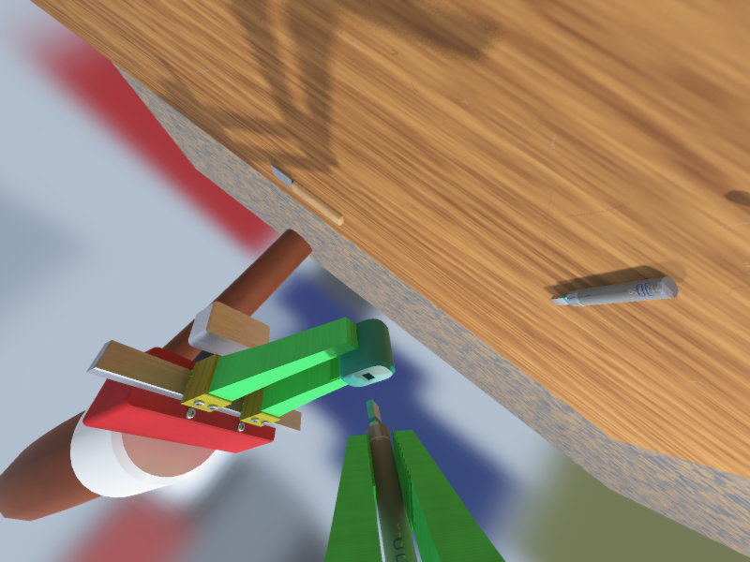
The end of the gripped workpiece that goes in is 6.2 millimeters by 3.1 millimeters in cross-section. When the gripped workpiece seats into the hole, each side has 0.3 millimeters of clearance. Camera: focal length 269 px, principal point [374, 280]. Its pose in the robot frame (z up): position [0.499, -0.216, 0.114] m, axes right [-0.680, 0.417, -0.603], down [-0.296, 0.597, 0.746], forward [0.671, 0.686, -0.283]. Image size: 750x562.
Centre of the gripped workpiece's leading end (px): [372, 403]
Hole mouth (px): [368, 376]
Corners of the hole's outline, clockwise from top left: [361, 375], [368, 372], [375, 377], [368, 380]
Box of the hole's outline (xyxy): [361, 372, 375, 380]
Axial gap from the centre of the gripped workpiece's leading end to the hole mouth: 10.5 mm
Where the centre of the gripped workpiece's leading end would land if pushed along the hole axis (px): [370, 381]
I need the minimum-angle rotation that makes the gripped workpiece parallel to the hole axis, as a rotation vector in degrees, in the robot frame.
[-8, 11, -9]
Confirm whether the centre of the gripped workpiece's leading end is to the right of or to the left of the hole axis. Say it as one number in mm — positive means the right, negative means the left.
0.5
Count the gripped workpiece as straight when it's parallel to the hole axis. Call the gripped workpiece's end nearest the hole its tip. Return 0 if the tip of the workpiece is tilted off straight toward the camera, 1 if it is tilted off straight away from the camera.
1
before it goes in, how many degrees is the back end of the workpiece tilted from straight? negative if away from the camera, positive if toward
+16°
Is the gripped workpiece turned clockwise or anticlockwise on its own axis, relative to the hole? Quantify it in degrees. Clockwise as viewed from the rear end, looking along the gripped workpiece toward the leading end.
Unclear from this view: probably between 15° clockwise and 20° anticlockwise. A closer look or another angle would help.
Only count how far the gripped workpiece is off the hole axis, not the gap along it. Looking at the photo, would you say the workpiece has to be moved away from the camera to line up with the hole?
No
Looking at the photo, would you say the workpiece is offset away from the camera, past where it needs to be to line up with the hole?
Yes
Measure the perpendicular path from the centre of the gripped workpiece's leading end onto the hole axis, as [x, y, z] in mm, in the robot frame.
[-1.2, -5.4, -1.3]
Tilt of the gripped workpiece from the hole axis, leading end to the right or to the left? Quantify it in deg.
Left, 5°
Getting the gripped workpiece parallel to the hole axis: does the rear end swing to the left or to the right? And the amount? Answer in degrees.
Left, 5°
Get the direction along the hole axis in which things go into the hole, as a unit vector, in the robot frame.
[0.75, 0.00, -0.67]
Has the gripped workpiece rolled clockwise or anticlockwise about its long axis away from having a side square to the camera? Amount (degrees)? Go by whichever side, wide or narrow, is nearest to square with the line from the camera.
Can't tell exactly from this view: probably between 3° anticlockwise and 38° anticlockwise. A closer look or another angle would help.
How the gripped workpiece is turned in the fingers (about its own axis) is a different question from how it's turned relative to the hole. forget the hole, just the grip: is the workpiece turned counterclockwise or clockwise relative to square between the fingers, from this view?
counterclockwise
